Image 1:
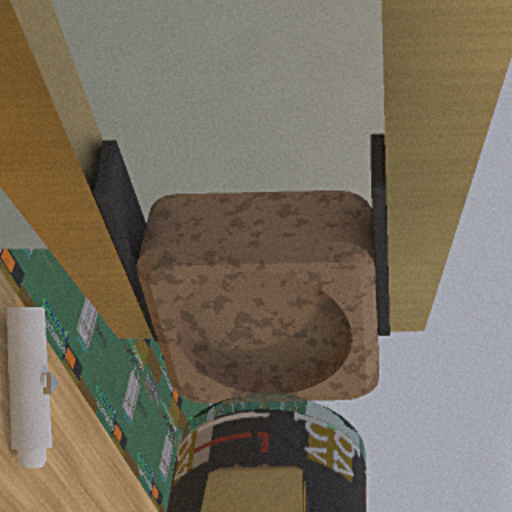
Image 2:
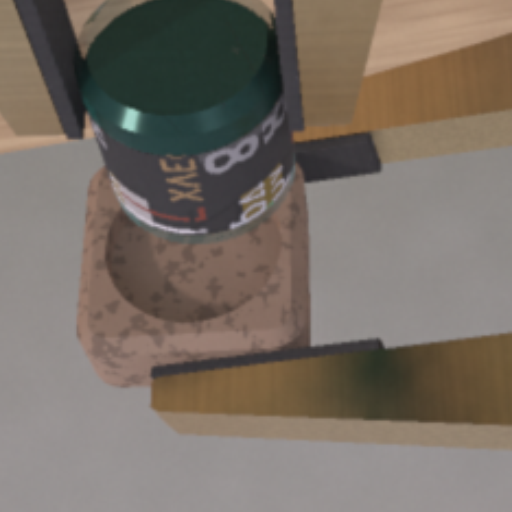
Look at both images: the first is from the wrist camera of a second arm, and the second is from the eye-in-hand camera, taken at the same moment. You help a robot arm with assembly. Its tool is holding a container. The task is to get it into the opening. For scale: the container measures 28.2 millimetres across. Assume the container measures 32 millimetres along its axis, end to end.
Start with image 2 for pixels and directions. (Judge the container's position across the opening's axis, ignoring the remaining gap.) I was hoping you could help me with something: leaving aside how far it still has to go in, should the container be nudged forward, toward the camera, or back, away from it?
back

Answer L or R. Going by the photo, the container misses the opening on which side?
R

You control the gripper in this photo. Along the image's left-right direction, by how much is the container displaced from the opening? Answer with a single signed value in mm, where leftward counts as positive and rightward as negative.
-5.1 mm
